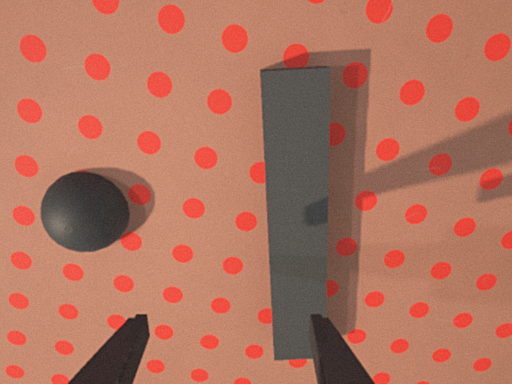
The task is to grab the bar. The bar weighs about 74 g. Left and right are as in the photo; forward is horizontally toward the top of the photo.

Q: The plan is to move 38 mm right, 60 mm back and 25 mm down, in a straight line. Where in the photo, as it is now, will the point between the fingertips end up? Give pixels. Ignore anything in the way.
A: [307, 380]

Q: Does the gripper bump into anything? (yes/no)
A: no
